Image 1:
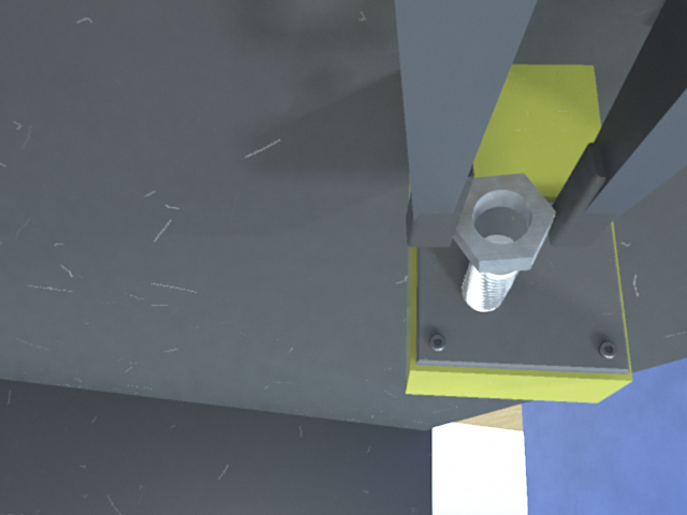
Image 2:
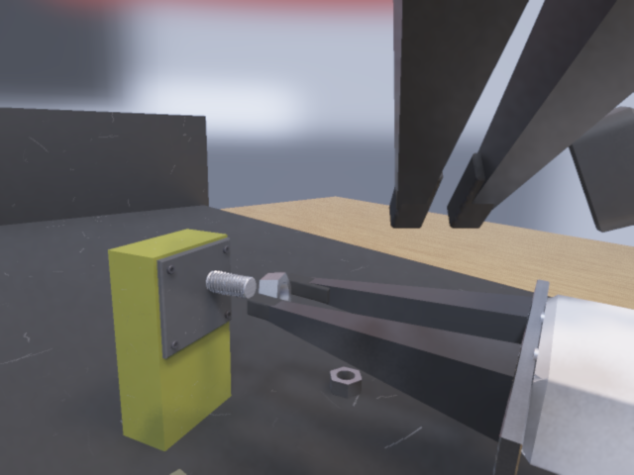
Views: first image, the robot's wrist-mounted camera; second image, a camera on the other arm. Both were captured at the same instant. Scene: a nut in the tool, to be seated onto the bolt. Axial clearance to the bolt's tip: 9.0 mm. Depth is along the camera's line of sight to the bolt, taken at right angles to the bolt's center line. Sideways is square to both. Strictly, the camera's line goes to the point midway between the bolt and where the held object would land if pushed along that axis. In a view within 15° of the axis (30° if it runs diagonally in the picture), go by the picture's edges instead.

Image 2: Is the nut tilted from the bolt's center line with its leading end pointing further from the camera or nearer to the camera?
nearer
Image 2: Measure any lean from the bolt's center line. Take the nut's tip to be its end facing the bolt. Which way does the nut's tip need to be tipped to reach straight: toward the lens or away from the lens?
Away from the lens, by 5°.
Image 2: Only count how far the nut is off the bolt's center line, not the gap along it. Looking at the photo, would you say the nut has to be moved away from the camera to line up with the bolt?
No
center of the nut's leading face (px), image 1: (500,231)
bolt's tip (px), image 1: (498,255)
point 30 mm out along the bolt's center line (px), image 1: (525,193)
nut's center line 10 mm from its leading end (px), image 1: (501,216)
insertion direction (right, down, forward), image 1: [0.06, 0.40, 0.91]
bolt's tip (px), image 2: (250,288)
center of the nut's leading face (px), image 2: (266,293)
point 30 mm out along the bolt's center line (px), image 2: (301,297)
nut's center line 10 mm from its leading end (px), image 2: (284,293)
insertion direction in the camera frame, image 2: [-0.90, -0.11, 0.41]
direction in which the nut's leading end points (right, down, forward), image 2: [-0.95, 0.04, 0.31]
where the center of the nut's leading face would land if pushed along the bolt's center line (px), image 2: (251,291)
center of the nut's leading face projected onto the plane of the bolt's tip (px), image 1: (493,248)
